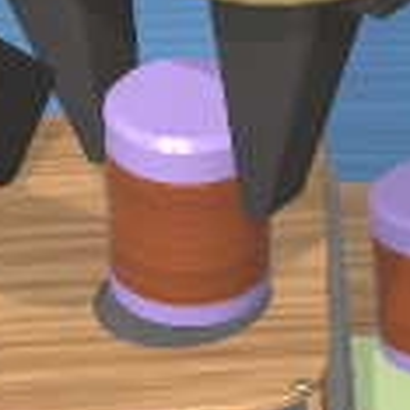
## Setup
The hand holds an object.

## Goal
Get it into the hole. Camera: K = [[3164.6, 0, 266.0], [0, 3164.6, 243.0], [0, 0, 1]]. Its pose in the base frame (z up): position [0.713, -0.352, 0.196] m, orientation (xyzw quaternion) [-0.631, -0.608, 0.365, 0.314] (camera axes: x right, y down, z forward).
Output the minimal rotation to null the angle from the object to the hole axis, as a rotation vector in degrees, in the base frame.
[5, -4, 0]

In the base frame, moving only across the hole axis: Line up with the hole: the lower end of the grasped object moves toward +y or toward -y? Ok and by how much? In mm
1.7 mm -y

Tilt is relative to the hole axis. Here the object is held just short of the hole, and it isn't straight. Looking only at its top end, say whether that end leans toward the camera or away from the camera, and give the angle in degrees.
Toward the camera, 4.4°

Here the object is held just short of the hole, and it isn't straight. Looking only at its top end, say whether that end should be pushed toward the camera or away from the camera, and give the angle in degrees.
Away from the camera, 4.4°

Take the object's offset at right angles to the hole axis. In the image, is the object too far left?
No

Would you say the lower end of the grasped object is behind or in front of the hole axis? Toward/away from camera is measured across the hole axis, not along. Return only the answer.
Behind

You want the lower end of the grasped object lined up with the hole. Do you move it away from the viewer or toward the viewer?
Toward

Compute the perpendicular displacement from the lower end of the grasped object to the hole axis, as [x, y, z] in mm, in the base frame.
[2.3, -1.7, 0.0]

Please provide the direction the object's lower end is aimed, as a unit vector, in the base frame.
[-0.07, -0.08, -0.99]

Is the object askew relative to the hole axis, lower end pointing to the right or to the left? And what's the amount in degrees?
4.3° left

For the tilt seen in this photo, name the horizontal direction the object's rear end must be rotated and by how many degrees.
Left, 4.3°

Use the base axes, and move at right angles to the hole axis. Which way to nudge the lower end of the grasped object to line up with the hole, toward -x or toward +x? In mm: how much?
2.3 mm +x

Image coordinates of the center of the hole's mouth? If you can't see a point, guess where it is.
(182, 297)

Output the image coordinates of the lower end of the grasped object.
(190, 284)

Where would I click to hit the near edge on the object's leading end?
(194, 327)

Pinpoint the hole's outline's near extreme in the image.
(188, 347)

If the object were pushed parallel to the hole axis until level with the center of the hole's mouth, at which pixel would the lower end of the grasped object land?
(190, 291)

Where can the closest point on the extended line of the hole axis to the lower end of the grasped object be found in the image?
(181, 290)

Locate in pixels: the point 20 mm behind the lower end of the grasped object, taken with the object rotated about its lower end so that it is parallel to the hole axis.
(181, 203)
